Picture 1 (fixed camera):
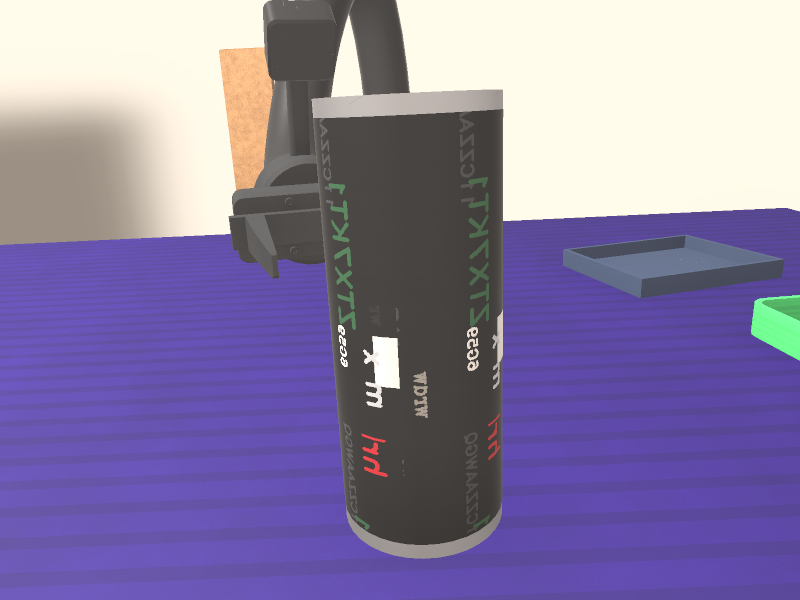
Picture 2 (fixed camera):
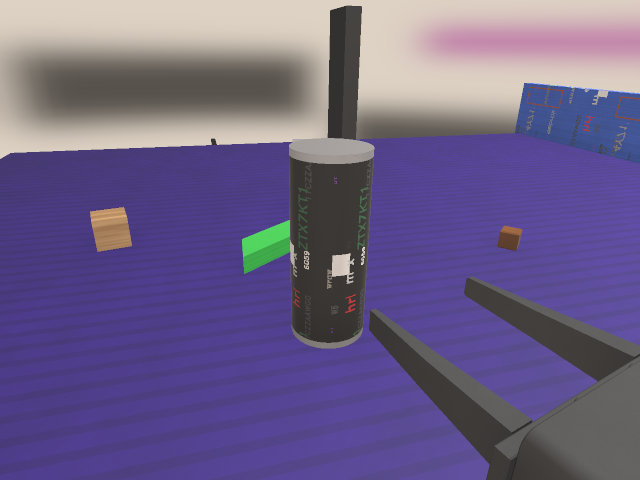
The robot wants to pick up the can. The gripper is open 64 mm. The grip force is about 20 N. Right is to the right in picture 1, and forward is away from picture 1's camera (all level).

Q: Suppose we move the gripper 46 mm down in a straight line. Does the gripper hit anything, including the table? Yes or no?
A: Yes
